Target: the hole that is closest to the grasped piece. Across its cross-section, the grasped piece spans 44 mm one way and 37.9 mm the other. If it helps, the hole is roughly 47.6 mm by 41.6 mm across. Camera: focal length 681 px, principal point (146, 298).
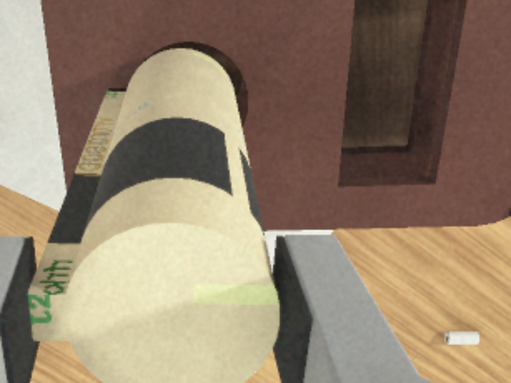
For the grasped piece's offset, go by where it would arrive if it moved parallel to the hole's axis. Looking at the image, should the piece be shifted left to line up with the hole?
No

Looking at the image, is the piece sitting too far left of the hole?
Yes

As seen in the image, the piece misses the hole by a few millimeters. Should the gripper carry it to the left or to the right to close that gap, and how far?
To the right, 2 mm

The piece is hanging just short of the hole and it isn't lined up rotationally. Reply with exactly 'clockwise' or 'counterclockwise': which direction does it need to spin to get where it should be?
counterclockwise
